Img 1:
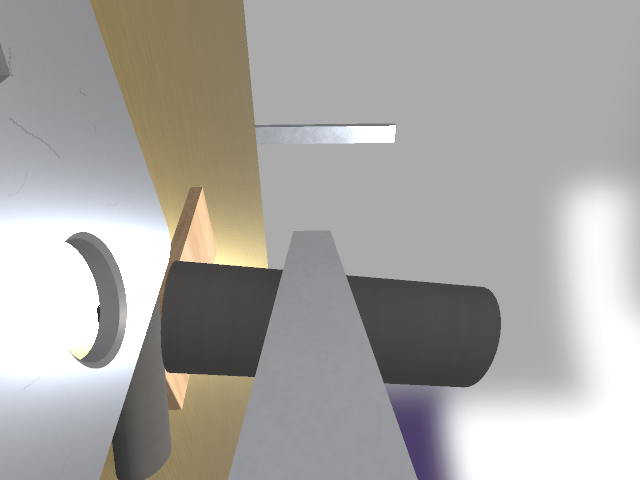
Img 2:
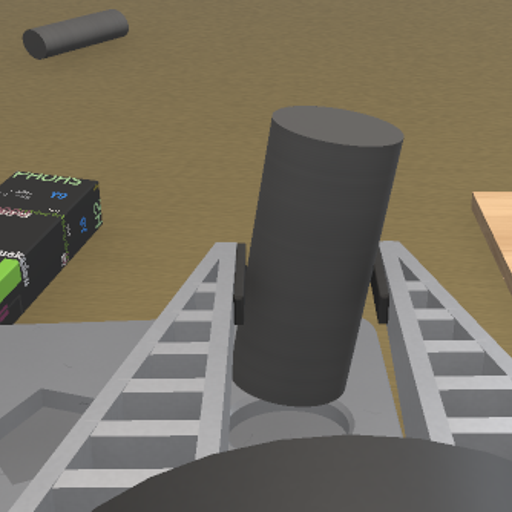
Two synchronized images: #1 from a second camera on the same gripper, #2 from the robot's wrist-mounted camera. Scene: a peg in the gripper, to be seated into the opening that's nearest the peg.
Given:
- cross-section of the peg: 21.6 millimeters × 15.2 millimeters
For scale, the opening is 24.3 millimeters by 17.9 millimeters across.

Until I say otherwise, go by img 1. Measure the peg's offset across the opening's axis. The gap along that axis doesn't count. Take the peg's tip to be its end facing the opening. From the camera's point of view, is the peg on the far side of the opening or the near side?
The near side
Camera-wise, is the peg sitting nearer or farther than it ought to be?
nearer
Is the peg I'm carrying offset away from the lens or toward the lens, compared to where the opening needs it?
It's offset toward the lens.
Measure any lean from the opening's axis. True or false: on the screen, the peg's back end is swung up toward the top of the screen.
False
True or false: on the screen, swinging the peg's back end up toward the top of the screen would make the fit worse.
False
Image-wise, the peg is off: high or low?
Low
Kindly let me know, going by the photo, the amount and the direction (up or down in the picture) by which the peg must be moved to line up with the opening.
Up, 2.9 mm
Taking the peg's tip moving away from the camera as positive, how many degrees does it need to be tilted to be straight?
7.4°
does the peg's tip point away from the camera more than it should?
no
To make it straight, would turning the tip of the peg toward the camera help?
No
